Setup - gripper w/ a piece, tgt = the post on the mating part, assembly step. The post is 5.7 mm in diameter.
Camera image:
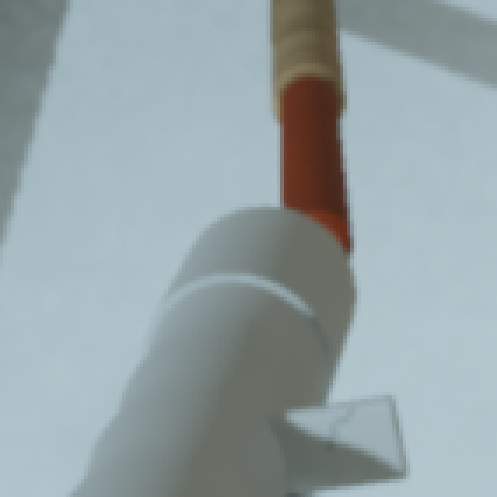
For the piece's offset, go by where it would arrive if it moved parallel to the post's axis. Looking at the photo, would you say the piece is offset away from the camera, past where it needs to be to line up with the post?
No
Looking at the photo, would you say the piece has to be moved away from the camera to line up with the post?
Yes
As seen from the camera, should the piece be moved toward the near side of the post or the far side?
far
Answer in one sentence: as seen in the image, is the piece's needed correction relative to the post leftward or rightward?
Its needed correction is rightward.
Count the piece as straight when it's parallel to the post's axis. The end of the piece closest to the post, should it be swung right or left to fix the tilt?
It should be swung left.
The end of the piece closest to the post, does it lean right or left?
It leans right.
